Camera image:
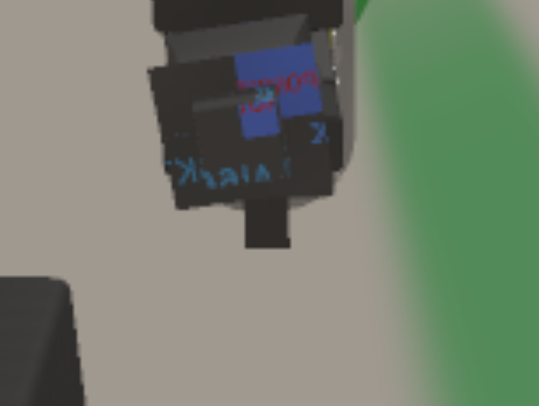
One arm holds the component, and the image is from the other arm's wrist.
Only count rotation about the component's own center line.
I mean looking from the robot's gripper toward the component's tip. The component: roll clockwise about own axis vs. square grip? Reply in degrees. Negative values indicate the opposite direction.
+7
